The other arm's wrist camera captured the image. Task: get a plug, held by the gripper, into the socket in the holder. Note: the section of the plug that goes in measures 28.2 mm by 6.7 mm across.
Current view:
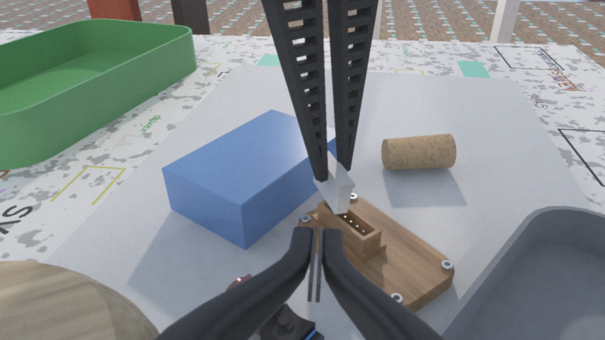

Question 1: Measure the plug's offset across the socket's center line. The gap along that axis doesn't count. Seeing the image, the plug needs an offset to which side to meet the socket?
The right
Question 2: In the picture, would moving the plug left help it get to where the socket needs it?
No
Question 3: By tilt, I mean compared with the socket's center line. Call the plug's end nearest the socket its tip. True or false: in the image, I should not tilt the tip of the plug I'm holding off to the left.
True
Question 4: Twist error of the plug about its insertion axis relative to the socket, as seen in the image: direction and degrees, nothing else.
clockwise 15°
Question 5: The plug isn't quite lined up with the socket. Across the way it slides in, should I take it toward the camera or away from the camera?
toward
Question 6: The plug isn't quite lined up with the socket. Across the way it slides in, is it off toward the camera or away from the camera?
away
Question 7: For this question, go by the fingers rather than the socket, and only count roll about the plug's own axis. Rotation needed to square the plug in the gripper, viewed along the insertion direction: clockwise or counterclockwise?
Counterclockwise
